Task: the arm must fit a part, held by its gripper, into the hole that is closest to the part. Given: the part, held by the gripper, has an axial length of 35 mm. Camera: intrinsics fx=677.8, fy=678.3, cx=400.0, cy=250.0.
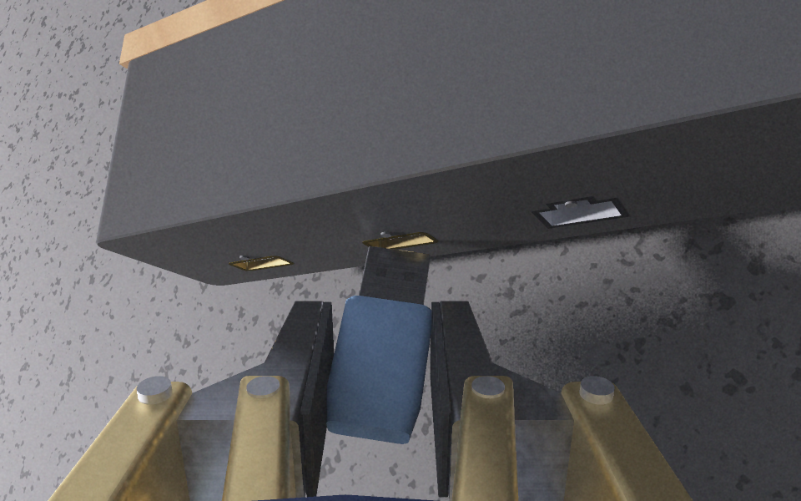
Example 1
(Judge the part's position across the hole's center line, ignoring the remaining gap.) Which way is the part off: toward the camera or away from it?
Away from the camera, 0.9 mm.
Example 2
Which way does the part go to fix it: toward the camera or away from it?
Toward the camera, 0.9 mm.
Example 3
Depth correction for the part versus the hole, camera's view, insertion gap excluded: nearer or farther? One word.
nearer
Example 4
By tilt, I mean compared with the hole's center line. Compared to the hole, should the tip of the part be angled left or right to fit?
Left.
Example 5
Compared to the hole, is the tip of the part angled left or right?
Right.
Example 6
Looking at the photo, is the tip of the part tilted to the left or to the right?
To the right.
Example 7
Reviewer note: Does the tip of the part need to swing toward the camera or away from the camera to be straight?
The tip needs to swing 15° toward the camera.
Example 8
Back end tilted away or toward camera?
toward
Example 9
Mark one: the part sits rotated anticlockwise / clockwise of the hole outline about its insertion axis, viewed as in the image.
clockwise
